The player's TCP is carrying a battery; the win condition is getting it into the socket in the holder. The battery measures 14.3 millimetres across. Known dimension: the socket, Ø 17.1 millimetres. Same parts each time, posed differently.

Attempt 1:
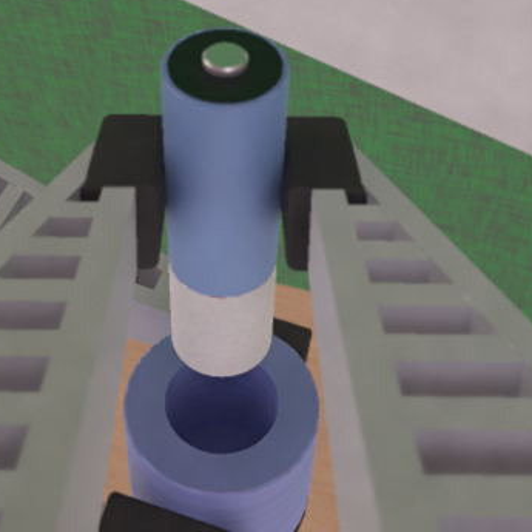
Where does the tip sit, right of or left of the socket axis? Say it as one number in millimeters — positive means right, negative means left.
-0.2
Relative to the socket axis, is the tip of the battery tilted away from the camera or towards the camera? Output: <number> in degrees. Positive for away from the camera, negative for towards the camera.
0
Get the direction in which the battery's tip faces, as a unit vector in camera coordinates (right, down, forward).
[-0.01, 0.76, 0.65]

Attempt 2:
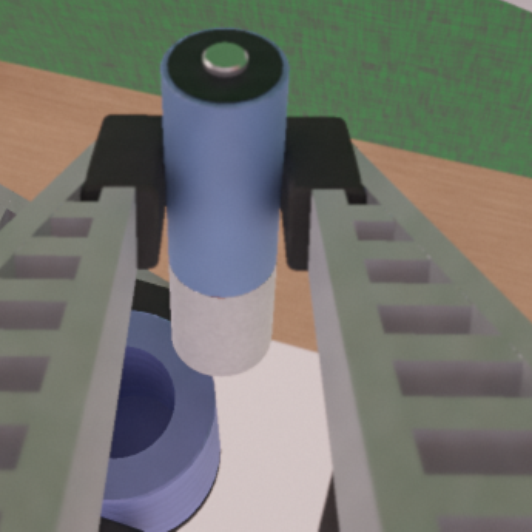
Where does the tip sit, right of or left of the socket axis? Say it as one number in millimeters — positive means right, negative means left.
16.6
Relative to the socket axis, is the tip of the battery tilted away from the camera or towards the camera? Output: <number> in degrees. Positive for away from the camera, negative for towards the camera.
-12
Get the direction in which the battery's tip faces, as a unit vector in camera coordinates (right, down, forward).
[-0.01, 0.76, 0.65]

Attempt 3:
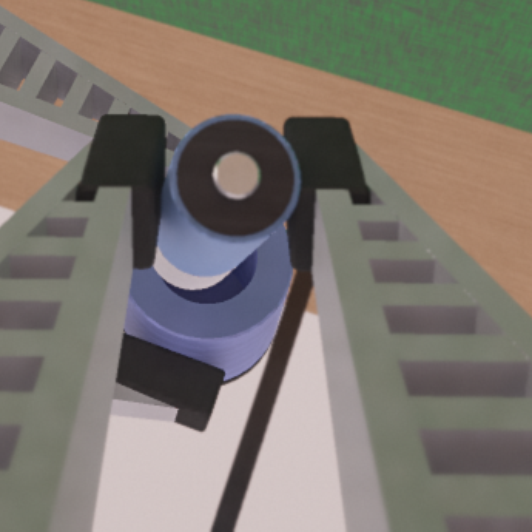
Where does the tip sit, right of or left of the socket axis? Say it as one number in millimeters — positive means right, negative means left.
-2.4
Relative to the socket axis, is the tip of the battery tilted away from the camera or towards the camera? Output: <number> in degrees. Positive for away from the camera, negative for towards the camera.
16
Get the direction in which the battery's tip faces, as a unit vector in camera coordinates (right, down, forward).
[-0.13, 0.29, 0.95]

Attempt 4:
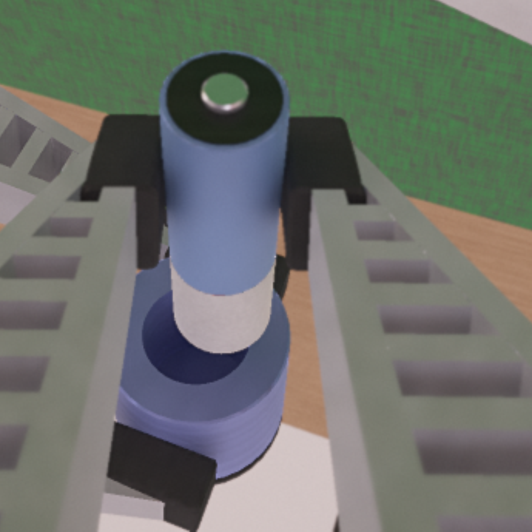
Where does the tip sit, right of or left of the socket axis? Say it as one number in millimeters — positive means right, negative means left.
3.9
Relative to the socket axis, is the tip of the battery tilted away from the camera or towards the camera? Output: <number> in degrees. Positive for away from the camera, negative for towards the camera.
2
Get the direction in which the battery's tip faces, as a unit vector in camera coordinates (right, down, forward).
[-0.01, 0.63, 0.77]

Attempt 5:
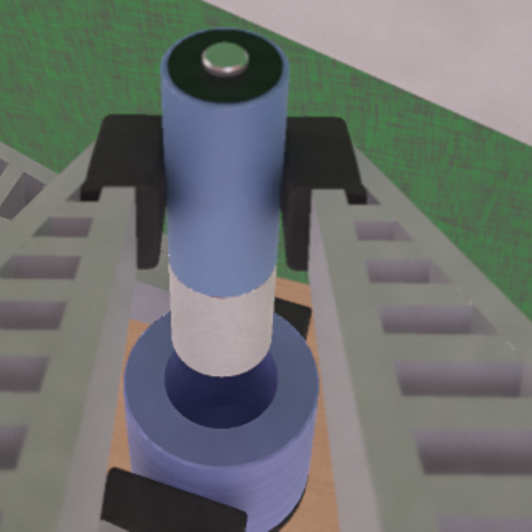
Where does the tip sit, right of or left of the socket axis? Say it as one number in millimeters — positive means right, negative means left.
0.0
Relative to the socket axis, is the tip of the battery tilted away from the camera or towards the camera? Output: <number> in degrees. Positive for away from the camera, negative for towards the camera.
0
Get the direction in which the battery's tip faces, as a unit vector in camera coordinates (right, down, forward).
[-0.01, 0.76, 0.65]

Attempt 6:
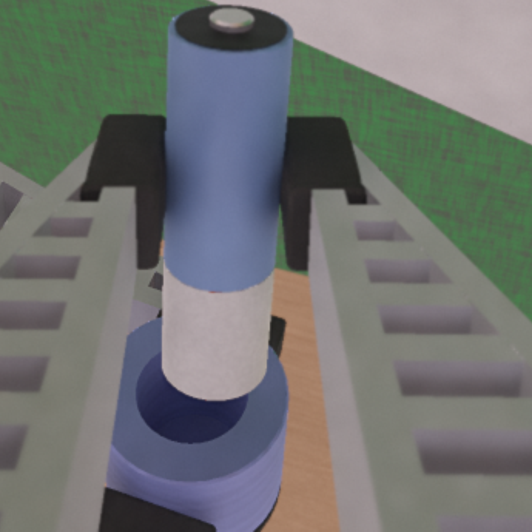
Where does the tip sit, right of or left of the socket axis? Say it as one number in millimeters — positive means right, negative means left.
3.2
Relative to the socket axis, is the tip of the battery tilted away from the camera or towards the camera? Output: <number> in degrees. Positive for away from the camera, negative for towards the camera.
-15
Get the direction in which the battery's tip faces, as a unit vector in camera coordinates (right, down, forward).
[-0.05, 0.89, 0.45]

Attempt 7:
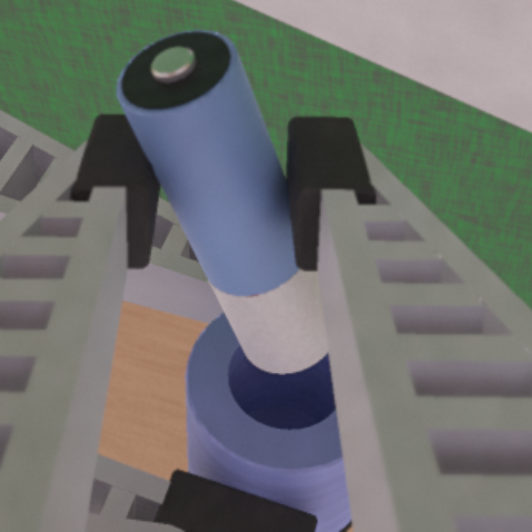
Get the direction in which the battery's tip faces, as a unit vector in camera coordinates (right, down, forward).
[0.29, 0.73, 0.61]

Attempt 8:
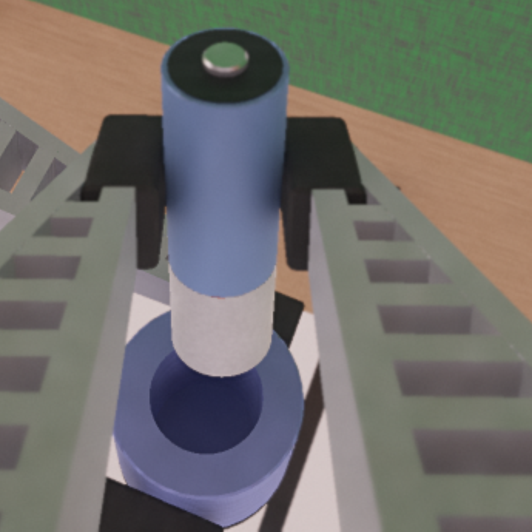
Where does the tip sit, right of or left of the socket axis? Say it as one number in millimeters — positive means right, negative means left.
1.5
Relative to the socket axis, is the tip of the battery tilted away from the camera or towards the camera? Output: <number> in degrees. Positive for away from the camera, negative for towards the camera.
-15
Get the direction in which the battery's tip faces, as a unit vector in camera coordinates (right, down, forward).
[-0.01, 0.76, 0.65]
